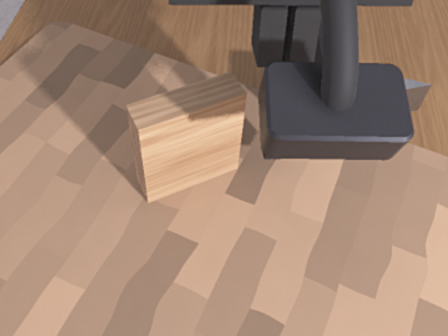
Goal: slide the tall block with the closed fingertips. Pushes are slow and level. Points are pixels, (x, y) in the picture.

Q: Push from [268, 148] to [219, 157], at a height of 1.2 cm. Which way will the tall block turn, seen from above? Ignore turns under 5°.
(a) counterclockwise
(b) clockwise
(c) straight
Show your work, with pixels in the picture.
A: In the picture, it goes mostly left.
The center of mass is at [187, 140]. Projected to the push's height, it's at [187, 163].
The push's line passes through the center of mass.
Pushing left, through the center of mass, slides it with almost no turn.
Answer: c
